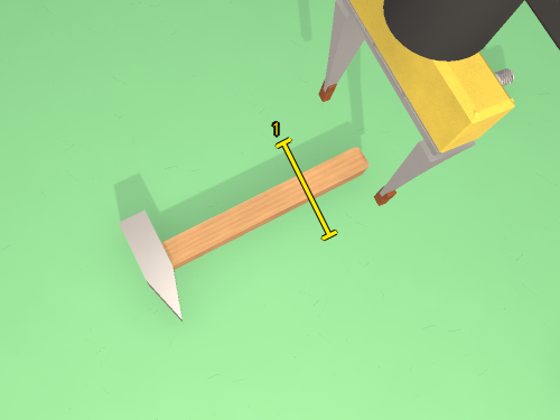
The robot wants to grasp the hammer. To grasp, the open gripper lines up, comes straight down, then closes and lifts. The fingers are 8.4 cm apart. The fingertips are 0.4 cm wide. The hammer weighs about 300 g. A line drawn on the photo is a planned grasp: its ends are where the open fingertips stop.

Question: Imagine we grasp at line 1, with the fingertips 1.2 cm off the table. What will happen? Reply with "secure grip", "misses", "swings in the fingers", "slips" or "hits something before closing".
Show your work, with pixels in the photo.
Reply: Open fingertips: (283, 142) and (329, 235)
Way in: clear.
The fingers overlap it by 0.4 cm from their tips.
Width at the pads: 2.0 cm
Once gripped, the pads press on it about 5° from head-on.
Weight: about 300 g
Center of mass: (166, 252), 12.2 cm horizontally from the middle of where it's gripped
That's more twist than the pads can resist.
Answer: swings in the fingers
